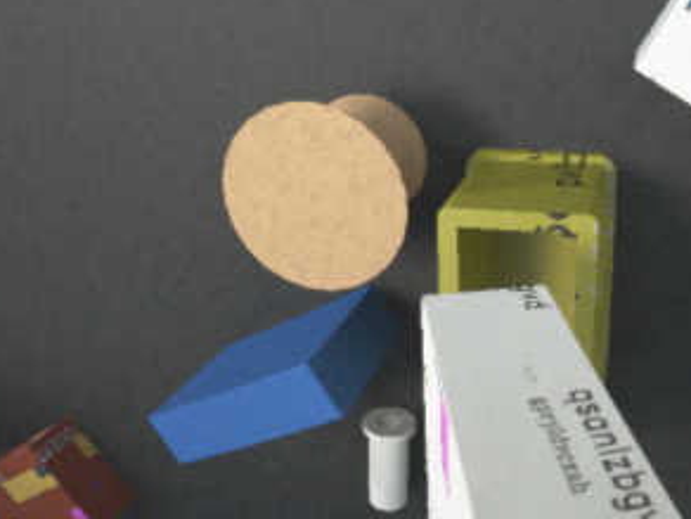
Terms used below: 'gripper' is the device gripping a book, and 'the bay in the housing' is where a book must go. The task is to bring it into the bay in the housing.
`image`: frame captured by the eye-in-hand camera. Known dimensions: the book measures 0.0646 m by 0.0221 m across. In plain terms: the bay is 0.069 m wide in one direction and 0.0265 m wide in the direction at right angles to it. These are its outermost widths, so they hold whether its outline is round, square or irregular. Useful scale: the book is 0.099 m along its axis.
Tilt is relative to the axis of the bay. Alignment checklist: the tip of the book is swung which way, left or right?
left

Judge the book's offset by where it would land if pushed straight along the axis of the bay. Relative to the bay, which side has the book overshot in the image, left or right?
Left

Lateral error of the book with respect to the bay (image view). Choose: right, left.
Left

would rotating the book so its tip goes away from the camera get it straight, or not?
no

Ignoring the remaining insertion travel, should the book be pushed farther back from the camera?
Yes.
